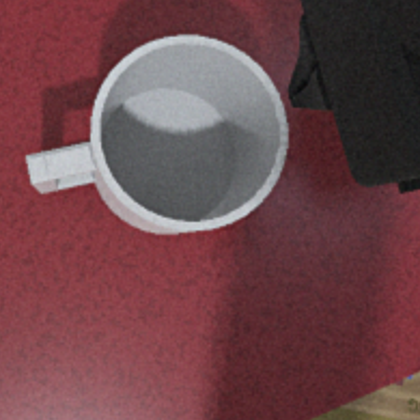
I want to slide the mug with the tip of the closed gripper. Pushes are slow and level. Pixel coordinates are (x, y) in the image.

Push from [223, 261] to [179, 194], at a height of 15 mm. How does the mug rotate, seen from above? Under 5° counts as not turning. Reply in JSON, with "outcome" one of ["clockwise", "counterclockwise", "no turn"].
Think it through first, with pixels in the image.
In the image, it goes mostly up.
The center of mass is at [161, 150]. Projected to the push's height, it's at [156, 156].
The push's line passes through the center of mass.
Pushing up, through the center of mass, slides it with almost no turn.
Answer: {"outcome": "no turn"}
